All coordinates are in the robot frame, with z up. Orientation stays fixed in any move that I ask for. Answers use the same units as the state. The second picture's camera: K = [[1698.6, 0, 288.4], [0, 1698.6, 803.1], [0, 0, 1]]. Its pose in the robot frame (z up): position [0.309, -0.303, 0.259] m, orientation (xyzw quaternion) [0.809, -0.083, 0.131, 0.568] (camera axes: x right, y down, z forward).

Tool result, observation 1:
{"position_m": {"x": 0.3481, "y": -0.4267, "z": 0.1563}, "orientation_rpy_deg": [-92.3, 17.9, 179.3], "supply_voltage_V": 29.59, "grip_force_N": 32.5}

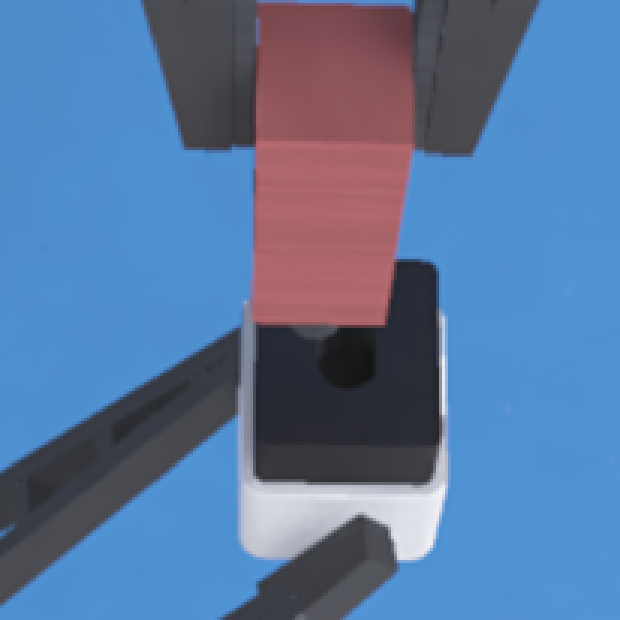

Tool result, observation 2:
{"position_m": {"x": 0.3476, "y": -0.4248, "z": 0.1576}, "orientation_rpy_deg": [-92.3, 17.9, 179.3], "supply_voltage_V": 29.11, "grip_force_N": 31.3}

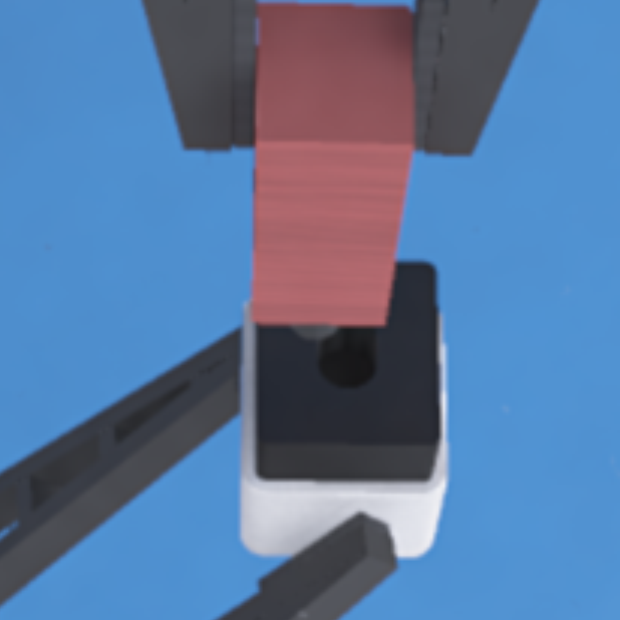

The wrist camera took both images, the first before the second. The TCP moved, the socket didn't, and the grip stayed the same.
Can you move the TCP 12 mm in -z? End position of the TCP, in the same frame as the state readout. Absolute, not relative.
{"x": 0.3476, "y": -0.4248, "z": 0.1456}
